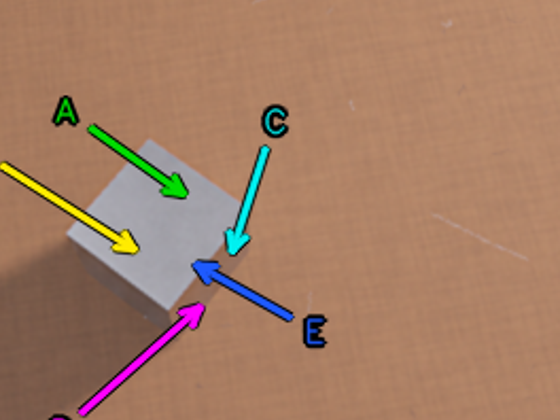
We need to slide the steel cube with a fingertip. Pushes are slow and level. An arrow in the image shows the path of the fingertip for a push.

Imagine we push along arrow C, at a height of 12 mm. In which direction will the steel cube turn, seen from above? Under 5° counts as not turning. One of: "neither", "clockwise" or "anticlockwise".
clockwise
